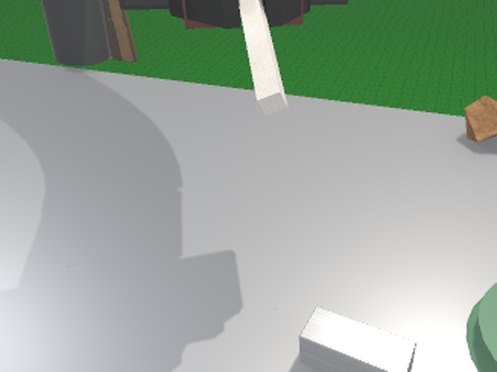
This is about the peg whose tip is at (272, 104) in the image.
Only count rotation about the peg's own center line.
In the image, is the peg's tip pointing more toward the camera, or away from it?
Toward
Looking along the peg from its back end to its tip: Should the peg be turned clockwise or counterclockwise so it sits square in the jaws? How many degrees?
Counterclockwise, 22°
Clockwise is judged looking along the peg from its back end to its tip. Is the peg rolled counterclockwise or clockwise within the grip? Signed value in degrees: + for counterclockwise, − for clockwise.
-22
